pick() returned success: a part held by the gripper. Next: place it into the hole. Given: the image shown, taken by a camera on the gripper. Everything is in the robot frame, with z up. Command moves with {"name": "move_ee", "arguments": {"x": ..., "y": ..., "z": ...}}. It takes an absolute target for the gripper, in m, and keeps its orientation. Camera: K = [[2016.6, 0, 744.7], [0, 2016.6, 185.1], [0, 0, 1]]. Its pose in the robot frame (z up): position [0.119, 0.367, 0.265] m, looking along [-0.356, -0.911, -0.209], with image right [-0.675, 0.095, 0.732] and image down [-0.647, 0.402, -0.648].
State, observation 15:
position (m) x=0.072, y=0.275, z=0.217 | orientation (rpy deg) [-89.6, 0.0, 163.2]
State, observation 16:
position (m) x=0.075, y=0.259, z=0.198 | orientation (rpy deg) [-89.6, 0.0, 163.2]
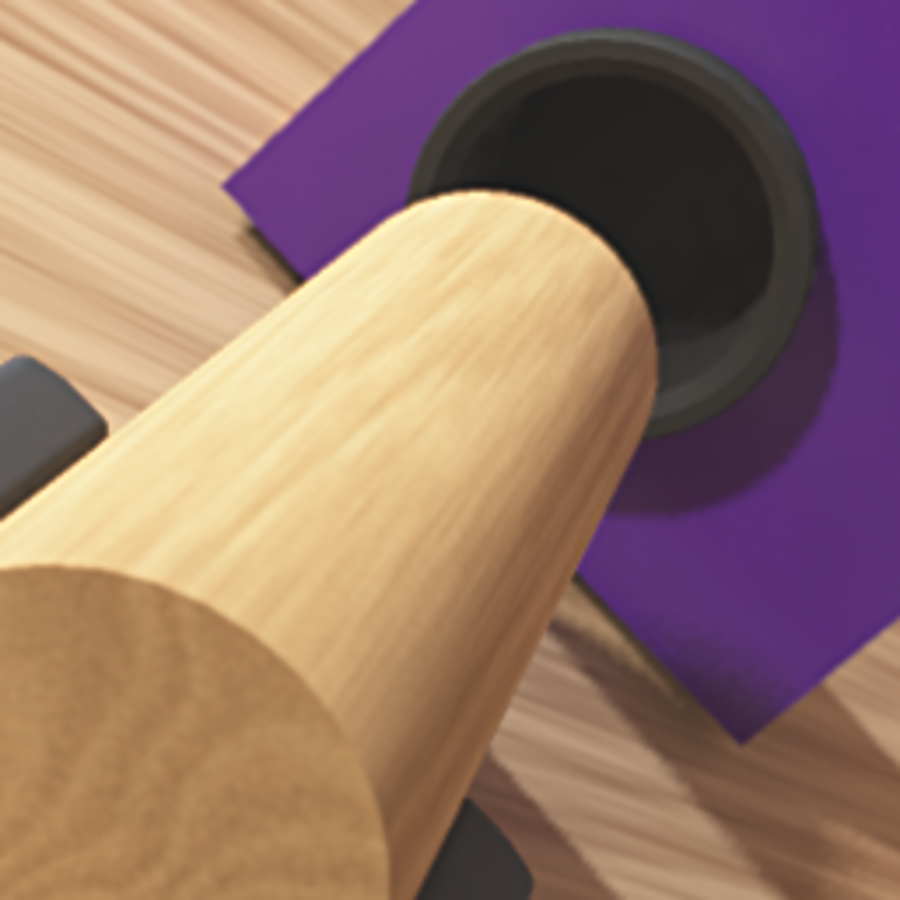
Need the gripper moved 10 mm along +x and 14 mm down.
{"name": "move_ee", "arguments": {"x": 0.085, "y": 0.259, "z": 0.184}}
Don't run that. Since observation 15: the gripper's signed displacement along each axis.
x=0.003, y=-0.016, z=-0.019
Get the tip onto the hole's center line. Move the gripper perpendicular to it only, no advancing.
{"name": "move_ee", "arguments": {"x": 0.075, "y": 0.259, "z": 0.206}}
